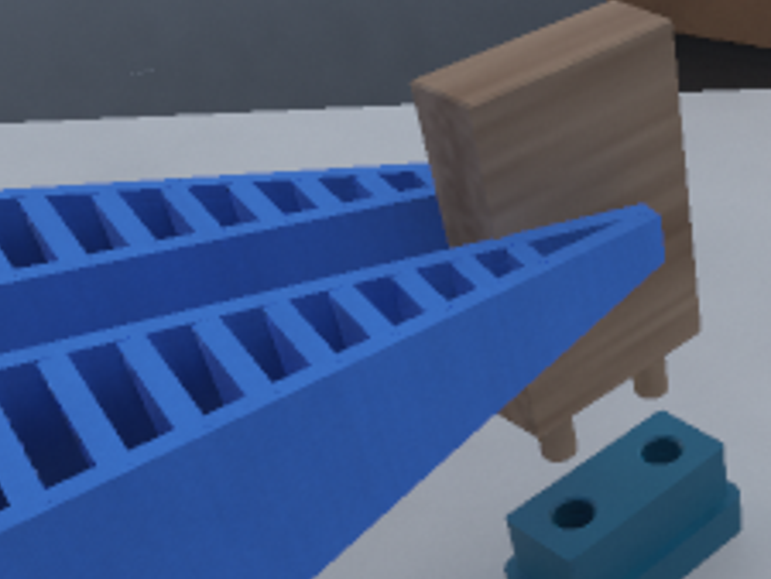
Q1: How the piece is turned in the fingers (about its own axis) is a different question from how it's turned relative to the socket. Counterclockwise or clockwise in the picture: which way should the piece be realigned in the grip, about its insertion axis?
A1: clockwise
